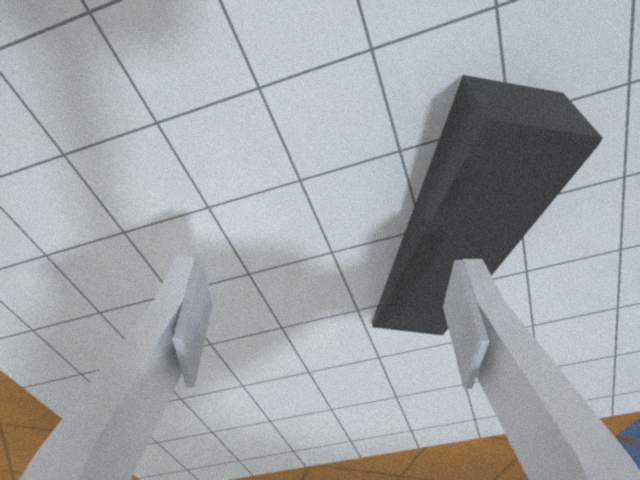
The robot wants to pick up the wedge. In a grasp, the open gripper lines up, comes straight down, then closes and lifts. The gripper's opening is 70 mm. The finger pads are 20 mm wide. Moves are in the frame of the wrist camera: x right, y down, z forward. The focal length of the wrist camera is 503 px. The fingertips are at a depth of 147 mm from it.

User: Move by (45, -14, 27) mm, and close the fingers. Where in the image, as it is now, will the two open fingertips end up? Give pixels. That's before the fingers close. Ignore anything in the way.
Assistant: (355, 234) and (557, 236)

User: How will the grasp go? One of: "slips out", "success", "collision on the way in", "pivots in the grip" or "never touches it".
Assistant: success
